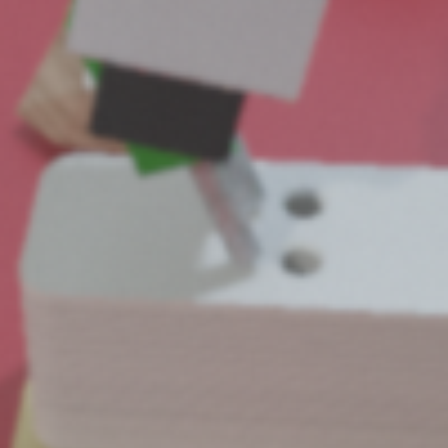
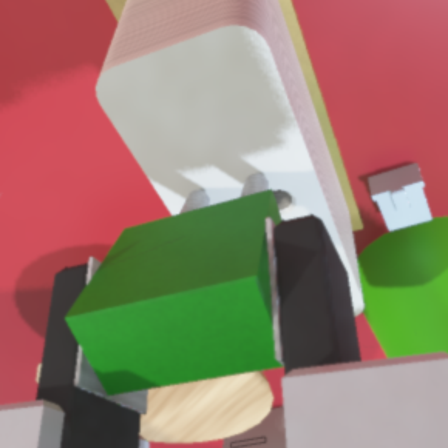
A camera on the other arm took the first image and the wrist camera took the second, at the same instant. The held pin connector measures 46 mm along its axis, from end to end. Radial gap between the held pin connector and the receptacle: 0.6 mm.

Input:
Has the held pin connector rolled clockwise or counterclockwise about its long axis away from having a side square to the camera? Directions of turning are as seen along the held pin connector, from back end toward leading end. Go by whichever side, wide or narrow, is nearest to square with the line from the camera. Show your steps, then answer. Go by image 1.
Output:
Across its leading end, its midline runs from (234, 230) to (264, 223)
Square to the camera, that would run from (234, 233) to (263, 220)
So it's rolled about 19° clockwise
So: clockwise

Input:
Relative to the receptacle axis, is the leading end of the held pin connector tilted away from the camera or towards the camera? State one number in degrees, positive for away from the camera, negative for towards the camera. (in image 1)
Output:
-3

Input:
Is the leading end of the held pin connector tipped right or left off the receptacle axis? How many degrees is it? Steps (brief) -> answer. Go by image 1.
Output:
Leading end at (249, 227)
10 mm back along its center line: (223, 171)
If it were straight, that would be at (249, 170)
The difference has a component of 25.8 px left
At about 7.33 px/mm, that's 25.8 / 7.33 = 3.5 mm
Its back end leans asin(3.5 / 10) = 20° that way, so its leading end points right
So: 20° right

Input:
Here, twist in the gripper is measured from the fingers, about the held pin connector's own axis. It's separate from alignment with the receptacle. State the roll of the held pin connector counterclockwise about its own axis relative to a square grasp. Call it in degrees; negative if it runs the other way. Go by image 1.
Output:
1

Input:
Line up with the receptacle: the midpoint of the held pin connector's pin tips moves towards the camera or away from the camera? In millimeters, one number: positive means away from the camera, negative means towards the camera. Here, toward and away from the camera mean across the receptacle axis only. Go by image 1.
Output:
1.6

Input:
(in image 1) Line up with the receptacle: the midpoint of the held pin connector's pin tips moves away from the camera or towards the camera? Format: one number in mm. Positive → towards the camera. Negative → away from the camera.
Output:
-1.6
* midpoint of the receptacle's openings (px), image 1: (302, 230)
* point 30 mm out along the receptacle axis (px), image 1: (306, 54)
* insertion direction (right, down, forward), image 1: [0.03, 0.84, 0.54]
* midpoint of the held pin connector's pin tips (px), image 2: (227, 193)
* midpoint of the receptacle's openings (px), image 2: (248, 209)
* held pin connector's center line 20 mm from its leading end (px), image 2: (209, 242)
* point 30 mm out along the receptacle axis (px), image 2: (246, 338)
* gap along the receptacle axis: 1.7 mm
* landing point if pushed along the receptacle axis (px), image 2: (227, 186)
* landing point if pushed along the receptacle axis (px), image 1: (249, 236)
